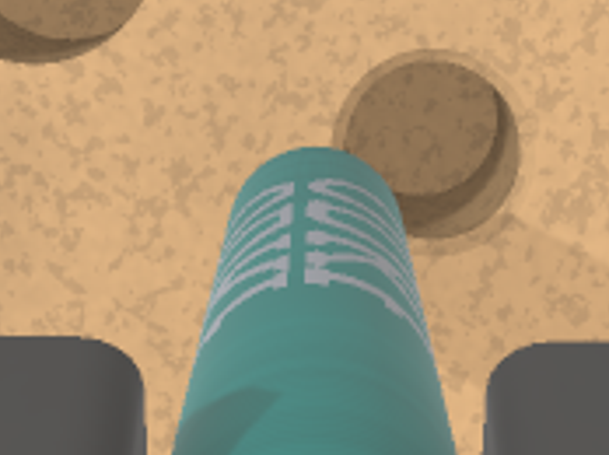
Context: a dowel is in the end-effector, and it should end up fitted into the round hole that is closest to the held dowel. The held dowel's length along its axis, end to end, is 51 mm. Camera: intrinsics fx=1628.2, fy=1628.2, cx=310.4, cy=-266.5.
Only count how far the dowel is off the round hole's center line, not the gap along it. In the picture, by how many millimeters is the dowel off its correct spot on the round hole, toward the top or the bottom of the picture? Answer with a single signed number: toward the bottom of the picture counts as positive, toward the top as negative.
+3 mm
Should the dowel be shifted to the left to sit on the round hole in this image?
No
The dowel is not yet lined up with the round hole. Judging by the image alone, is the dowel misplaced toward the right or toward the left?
Toward the left
